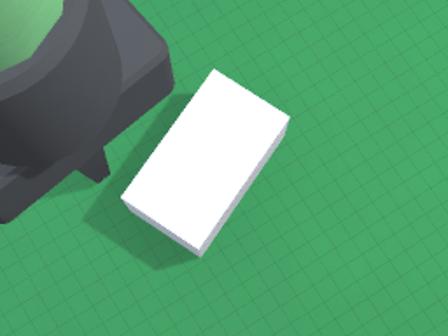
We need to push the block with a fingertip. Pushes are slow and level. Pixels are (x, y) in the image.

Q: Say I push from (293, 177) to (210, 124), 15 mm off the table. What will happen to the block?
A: It slides, and turns counterclockwise by about 40° (seen from above).

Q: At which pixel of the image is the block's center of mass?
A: (207, 165)
